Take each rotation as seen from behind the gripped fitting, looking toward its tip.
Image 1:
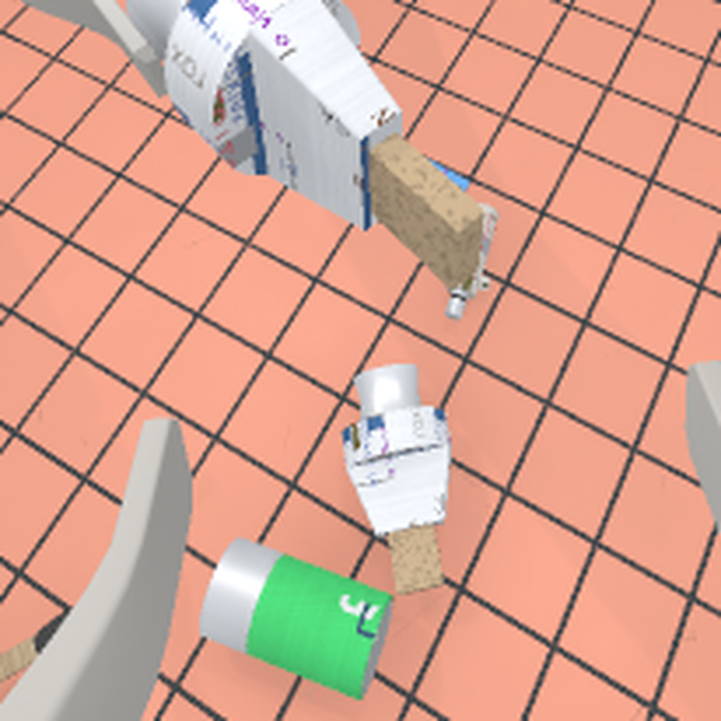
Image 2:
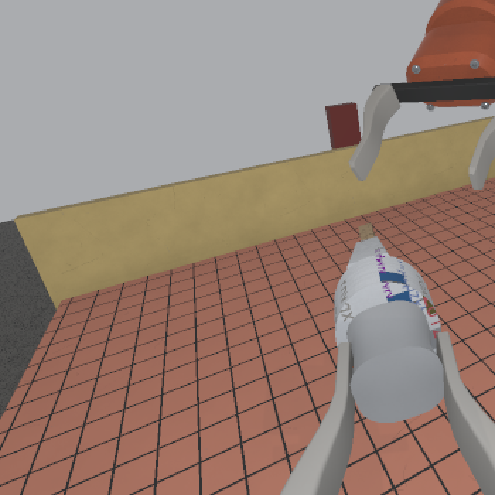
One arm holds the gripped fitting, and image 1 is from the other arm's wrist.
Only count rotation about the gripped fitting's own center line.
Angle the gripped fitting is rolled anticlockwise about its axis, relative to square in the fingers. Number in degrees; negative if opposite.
10.6

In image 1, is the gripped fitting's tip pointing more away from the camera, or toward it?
Toward

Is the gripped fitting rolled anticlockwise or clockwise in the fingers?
Anticlockwise
